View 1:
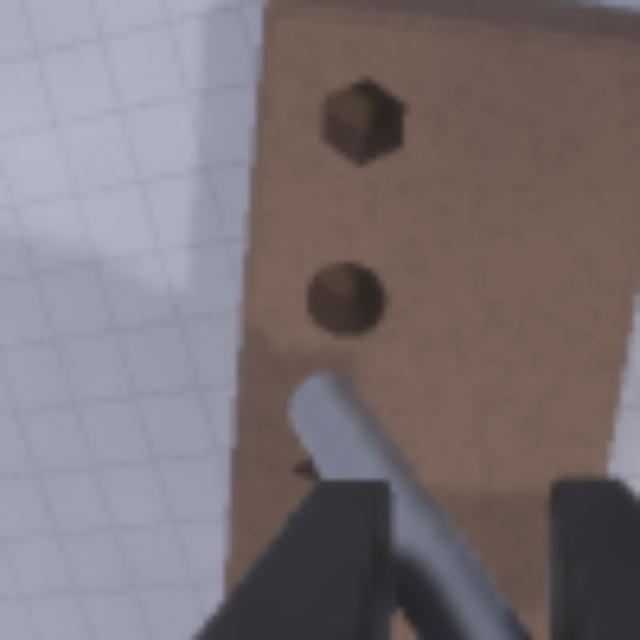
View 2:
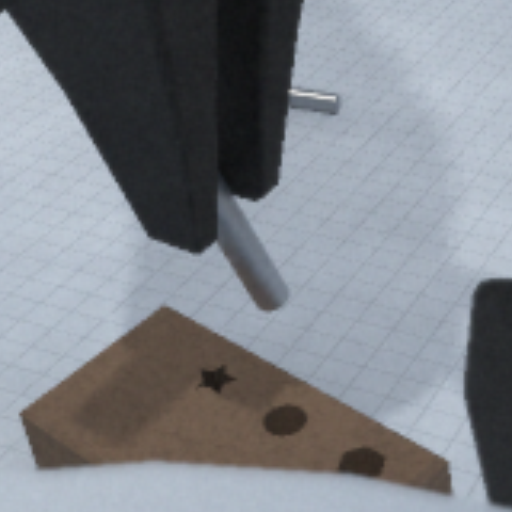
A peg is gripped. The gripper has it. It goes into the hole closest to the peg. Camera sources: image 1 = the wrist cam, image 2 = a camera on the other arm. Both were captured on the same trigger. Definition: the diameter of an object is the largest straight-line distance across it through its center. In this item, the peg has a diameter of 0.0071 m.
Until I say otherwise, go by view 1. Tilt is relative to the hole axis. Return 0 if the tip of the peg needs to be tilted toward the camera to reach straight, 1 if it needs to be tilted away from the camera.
0
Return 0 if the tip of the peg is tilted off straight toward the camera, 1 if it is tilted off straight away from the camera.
1
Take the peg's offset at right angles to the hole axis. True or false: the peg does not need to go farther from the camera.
False
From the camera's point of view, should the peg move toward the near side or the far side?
Toward the far side.
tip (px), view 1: [326, 407]
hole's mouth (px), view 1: [345, 301]
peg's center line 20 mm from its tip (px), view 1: [389, 506]
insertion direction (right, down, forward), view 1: [0.01, -0.45, 0.89]
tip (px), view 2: [272, 295]
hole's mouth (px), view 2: [285, 419]
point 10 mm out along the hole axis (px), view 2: [278, 384]
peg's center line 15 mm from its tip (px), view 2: [245, 252]
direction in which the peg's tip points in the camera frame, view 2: [0.40, 0.56, 0.73]
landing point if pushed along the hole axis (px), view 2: [296, 427]
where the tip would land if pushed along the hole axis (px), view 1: [350, 272]
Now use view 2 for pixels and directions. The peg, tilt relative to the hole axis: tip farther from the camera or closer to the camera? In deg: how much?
13.9 degrees farther
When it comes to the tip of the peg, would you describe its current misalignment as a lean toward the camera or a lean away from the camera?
Away
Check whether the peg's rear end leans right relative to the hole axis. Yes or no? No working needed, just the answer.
no
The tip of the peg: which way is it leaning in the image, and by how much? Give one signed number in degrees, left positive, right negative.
-13.0°
